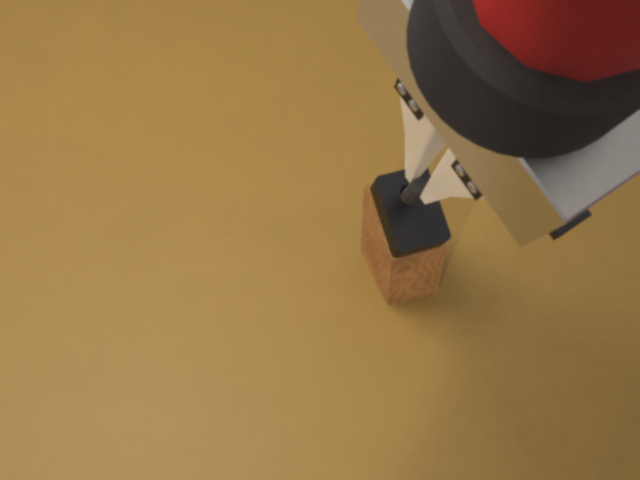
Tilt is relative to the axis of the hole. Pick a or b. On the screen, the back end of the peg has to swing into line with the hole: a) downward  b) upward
b
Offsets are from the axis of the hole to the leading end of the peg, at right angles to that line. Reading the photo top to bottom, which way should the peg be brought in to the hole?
Toward the top
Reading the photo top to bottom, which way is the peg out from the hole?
Toward the bottom
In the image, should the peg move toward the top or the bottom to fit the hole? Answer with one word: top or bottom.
top
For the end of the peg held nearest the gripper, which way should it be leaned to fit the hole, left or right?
right
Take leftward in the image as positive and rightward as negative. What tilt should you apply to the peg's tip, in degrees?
5°
